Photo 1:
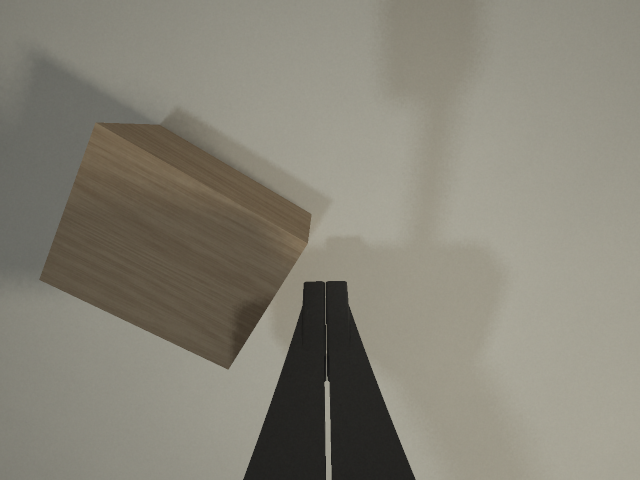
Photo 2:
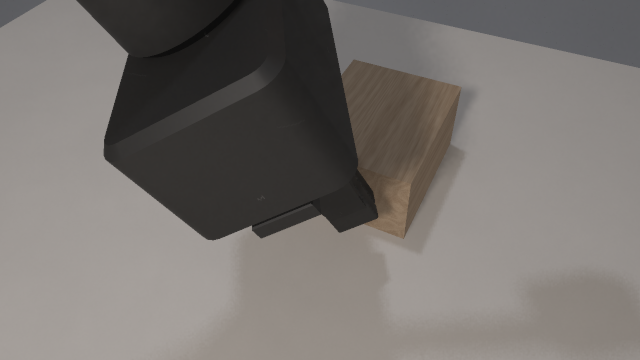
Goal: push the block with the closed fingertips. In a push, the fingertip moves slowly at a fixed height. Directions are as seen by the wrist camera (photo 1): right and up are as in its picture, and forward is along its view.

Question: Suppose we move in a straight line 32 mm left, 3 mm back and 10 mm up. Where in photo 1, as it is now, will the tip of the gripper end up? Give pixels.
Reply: [240, 271]

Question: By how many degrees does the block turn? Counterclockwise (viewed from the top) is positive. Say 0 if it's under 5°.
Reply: 0

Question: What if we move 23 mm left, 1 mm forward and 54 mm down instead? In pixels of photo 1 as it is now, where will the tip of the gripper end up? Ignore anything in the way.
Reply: [267, 433]

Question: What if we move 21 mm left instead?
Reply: [270, 295]
